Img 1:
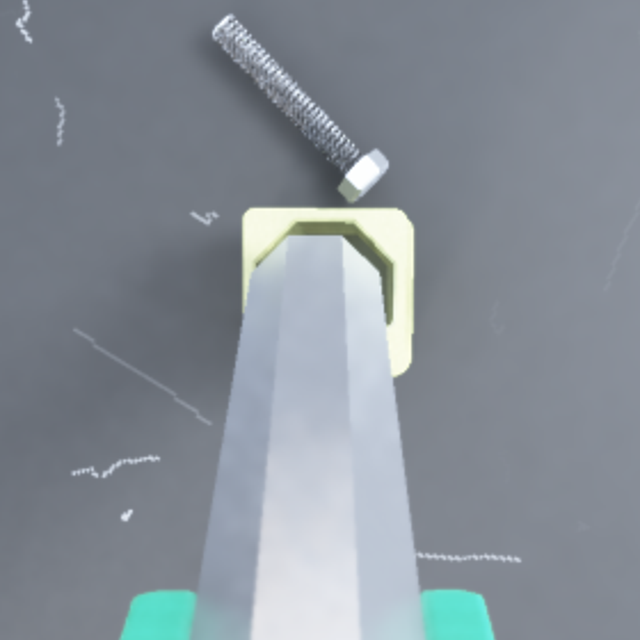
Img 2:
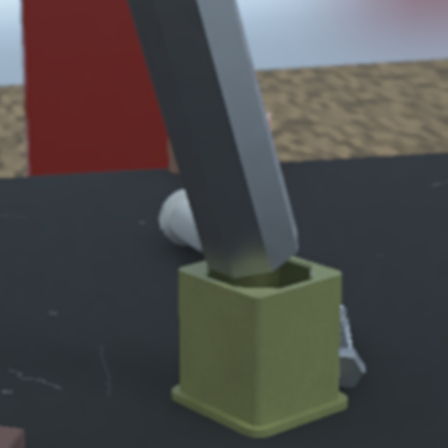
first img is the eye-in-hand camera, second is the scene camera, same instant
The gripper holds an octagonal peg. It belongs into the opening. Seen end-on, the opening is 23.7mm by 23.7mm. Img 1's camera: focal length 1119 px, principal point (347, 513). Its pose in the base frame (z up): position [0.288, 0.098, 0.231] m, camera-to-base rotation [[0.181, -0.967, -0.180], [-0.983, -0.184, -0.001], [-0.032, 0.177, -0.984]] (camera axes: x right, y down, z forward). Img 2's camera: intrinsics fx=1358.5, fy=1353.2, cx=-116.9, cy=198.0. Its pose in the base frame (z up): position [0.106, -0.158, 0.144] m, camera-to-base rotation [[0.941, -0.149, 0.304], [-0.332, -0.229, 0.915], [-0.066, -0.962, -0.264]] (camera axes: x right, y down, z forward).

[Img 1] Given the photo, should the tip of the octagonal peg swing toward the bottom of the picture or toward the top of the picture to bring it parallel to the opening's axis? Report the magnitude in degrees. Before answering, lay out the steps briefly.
Tip at (315, 298)
50 mm back along its center line: (312, 434)
If it were straight, that would be at (290, 293)
The difference has a component of 142.2 px toward the bottom of the picture
At about 7.92 px/mm, that's 142.2 / 7.92 = 18.0 mm
Its tail end leans asin(18.0 / 50) = 21° that way, so its tip points toward the top of the picture
Final answer: 21 deg down

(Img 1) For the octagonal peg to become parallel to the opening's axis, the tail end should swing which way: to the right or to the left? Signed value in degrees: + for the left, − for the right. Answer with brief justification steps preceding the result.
Tip at (315, 298)
50 mm back along its center line: (312, 434)
If it were straight, that would be at (290, 293)
The difference has a component of 19.0 px to the right
At about 7.85 px/mm, that's 19.0 / 7.85 = 2.4 mm
Its tail end leans asin(2.4 / 50) = 3° that way, so its tip points to the left
Final answer: 3

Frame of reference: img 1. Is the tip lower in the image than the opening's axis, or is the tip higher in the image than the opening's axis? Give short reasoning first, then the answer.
Tip at (315, 298), opening at (324, 292)
Gap along the axis ≈ 5.5 mm
Pushed straight in, it lands at (317, 298)
Its miss has a component of 6.3 px toward the bottom of the picture
Scale that way ≈ 5.89 px/mm
Offset = 6.3 / 5.89 = 1.1 mm
Final answer: lower
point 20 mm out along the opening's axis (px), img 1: (317, 290)
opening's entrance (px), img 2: (259, 271)
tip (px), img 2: (252, 249)
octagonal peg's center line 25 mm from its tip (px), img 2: (228, 163)
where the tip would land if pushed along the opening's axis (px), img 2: (252, 270)
